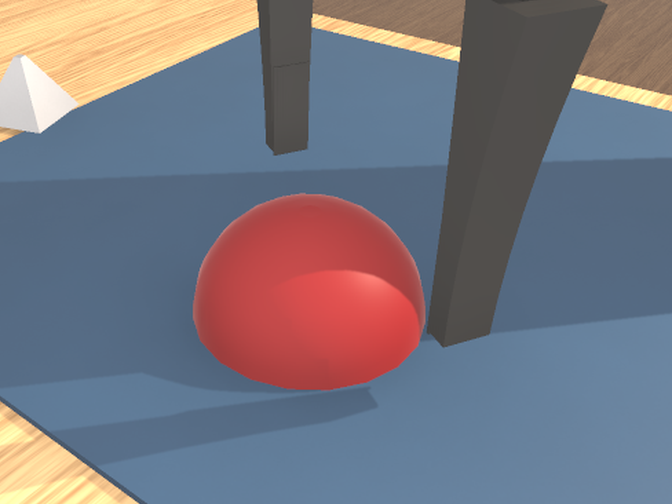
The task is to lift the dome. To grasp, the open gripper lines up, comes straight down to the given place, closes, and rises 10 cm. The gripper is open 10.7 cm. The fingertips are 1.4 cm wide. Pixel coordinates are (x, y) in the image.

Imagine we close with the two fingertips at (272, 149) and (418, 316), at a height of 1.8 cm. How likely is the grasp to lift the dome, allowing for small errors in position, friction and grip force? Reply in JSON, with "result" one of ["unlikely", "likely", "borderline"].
{"result": "borderline"}
